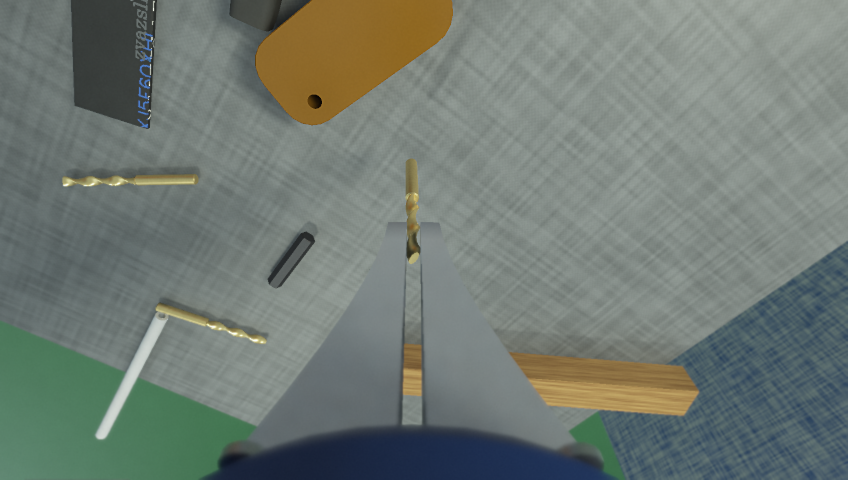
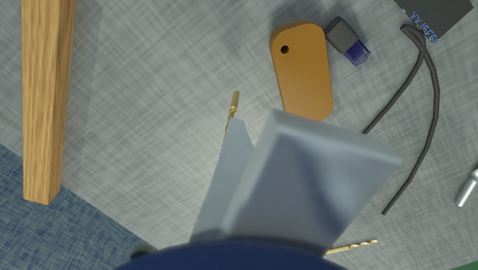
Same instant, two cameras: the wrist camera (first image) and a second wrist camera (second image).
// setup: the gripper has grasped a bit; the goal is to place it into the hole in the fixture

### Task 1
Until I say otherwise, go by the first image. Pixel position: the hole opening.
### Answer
(314, 101)

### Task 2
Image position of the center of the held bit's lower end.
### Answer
(411, 163)

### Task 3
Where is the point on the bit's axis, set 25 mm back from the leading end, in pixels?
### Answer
(412, 198)

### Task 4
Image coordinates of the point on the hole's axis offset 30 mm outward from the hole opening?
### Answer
(295, 128)

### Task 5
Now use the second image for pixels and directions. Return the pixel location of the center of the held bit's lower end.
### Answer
(236, 93)

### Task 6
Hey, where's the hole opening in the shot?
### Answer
(284, 49)

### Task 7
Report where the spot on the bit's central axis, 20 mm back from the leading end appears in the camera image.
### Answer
(233, 106)

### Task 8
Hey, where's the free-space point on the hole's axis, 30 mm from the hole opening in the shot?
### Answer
(294, 63)

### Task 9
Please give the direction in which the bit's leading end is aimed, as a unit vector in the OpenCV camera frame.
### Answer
[0.08, -0.52, 0.85]

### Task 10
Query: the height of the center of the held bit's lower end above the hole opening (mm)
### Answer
6

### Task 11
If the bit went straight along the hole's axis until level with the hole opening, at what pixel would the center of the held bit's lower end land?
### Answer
(236, 90)

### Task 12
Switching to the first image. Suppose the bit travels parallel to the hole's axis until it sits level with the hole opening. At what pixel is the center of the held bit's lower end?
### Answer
(411, 157)

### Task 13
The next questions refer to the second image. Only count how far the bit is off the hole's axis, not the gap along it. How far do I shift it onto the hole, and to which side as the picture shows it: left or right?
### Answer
37 mm to the right

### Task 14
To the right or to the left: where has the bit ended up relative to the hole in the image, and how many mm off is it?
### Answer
To the left, 37 mm

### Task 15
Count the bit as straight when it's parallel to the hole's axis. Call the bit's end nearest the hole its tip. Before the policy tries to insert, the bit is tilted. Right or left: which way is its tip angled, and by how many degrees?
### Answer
Right, 4 degrees

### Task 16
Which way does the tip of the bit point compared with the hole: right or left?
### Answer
Right

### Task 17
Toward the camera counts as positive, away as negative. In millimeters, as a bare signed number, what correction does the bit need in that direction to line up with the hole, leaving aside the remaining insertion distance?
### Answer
16

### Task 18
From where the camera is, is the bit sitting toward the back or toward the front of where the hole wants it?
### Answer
back

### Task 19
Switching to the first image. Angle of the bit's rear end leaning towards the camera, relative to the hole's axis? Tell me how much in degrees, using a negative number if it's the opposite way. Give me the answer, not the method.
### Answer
-4

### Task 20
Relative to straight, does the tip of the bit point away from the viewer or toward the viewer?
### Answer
toward

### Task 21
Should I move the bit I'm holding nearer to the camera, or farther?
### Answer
I should move it nearer.
